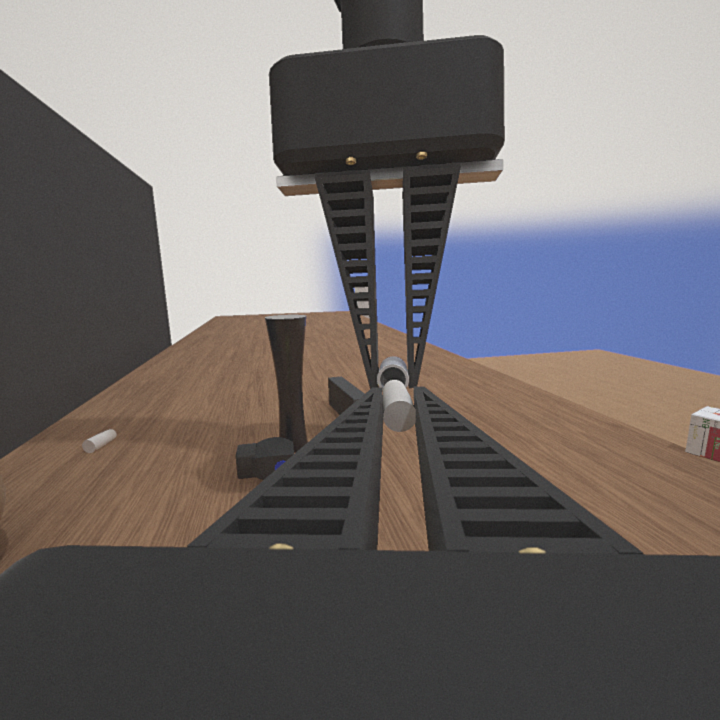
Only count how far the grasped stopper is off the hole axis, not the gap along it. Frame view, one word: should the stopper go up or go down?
up
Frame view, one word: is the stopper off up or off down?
down
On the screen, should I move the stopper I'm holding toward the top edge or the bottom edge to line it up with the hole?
top
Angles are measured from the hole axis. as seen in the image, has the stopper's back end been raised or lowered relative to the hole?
it's been lowered.
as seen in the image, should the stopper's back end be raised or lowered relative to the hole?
it should be raised.
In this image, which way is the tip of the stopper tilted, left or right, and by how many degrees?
Left, 5 degrees
